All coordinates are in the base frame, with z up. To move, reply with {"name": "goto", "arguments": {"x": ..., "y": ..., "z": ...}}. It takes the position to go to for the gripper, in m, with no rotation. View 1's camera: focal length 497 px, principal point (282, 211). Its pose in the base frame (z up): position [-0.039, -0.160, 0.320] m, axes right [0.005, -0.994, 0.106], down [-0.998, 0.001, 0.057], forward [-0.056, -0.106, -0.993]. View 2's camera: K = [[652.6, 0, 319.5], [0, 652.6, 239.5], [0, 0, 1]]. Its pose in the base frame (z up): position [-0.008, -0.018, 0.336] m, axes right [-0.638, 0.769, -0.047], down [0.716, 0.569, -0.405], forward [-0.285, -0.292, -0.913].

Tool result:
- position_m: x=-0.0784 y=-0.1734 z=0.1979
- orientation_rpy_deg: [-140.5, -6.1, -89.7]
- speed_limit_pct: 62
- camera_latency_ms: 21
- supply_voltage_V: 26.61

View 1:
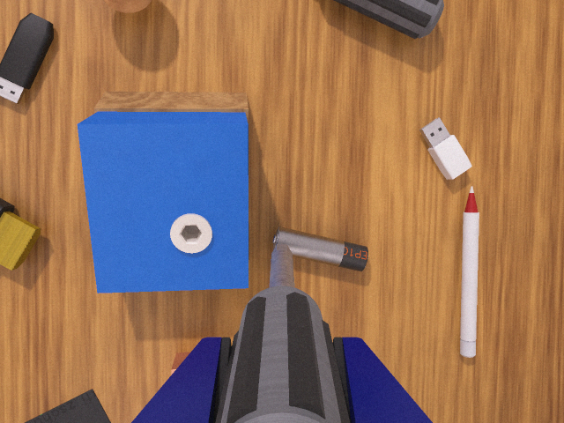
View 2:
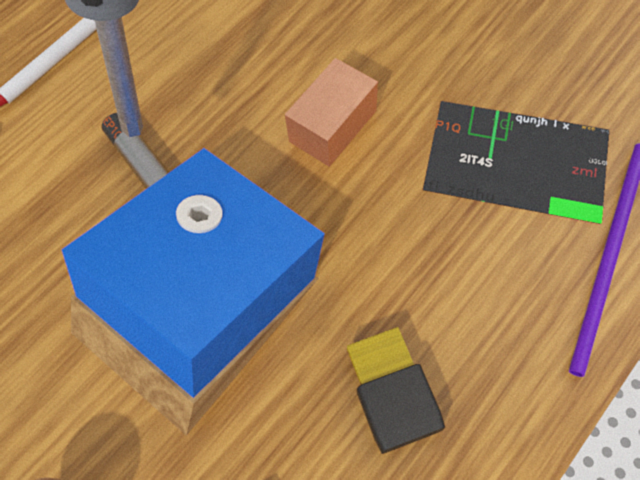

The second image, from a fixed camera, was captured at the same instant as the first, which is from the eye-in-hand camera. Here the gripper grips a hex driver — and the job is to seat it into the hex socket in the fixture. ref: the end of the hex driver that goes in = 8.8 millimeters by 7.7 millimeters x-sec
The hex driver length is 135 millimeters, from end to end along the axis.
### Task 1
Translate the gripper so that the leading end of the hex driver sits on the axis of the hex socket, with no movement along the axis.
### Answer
{"name": "goto", "arguments": {"x": -0.0774, "y": -0.1340, "z": 0.1984}}

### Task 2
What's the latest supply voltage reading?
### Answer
26.61 V
